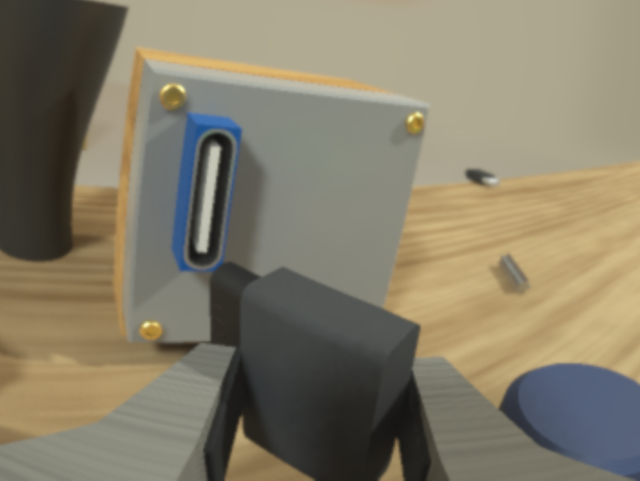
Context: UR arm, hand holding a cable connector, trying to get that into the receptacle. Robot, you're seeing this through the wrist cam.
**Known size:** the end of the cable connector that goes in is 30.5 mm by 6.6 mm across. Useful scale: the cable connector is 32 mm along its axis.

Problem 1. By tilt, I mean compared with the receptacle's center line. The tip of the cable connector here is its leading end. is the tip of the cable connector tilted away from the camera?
no
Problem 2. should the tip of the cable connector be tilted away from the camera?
yes
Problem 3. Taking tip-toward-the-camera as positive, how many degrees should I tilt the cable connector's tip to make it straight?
-12 degrees
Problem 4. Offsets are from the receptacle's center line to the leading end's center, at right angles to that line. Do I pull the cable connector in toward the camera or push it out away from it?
Pull it in toward the camera, 11.1 mm.
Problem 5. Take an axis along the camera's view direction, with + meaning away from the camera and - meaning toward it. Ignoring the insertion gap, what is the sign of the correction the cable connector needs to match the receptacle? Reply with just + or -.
-
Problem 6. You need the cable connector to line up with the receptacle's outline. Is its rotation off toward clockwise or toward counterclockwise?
It's off toward counterclockwise.
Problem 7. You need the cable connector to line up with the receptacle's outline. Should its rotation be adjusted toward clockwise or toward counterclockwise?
It should be adjusted toward clockwise.
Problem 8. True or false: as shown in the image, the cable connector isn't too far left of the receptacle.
False
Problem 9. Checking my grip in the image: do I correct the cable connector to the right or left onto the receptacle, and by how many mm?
Right, 9.6 mm
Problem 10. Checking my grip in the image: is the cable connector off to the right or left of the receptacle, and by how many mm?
Left, 9.6 mm
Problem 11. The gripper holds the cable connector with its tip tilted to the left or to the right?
The tip is tilted to the left.
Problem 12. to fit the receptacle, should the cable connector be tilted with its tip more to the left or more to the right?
right
